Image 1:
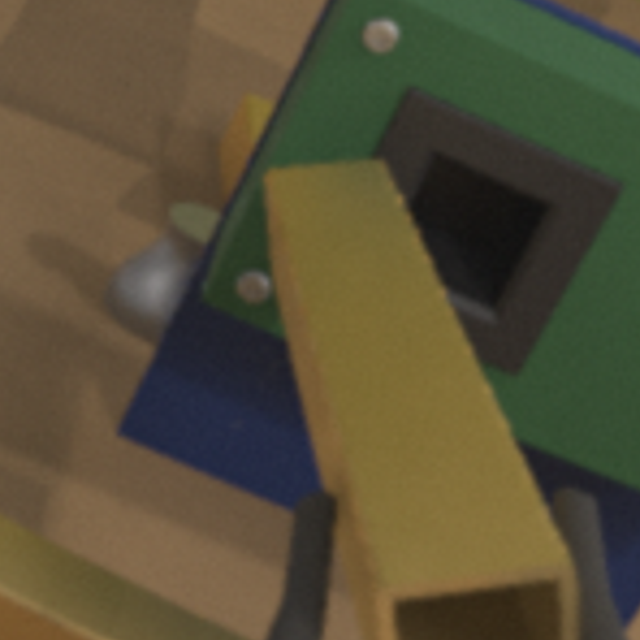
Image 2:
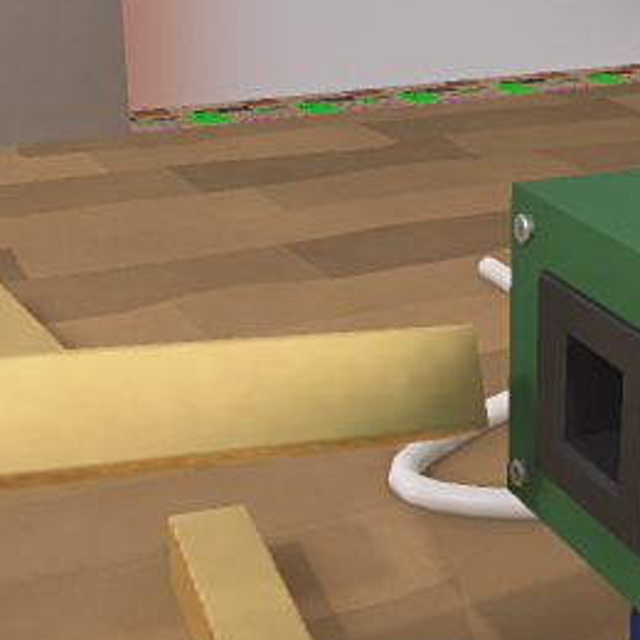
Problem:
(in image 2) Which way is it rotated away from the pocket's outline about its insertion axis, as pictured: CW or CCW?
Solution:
CCW
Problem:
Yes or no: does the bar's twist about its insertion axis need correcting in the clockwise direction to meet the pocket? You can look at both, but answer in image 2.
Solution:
Yes
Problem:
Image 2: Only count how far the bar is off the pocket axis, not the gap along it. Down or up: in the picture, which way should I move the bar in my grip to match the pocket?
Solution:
down
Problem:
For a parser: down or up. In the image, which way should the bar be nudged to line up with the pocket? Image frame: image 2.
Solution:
down
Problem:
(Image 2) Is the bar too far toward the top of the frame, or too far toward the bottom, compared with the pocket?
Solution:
Too far toward the top
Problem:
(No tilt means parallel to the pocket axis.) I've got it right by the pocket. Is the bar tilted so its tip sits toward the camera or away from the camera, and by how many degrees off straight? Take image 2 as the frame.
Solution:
Tip away from the camera, 10°
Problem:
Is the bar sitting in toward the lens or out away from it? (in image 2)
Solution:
out
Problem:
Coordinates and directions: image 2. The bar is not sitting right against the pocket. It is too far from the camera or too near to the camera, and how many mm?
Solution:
Too far from the camera, by 17 mm.
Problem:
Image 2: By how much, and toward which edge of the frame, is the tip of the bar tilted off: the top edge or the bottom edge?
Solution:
4° toward the bottom edge
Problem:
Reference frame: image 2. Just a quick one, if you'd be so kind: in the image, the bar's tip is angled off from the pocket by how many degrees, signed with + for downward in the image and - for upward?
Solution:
+4°
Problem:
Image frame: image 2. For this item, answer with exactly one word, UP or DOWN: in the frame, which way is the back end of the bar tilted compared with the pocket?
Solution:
UP
